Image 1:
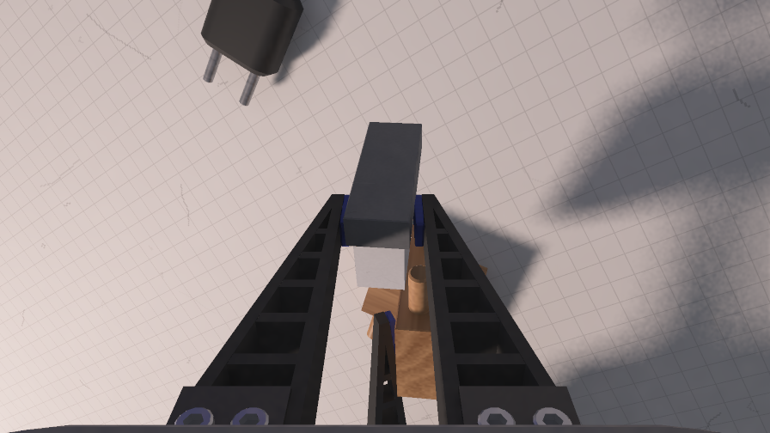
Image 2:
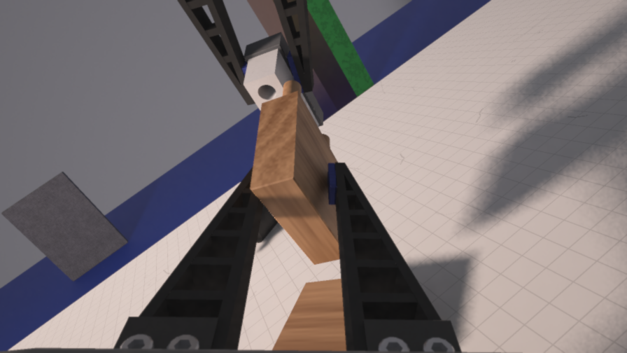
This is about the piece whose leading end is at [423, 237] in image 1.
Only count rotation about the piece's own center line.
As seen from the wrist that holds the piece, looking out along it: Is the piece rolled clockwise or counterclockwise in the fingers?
counterclockwise
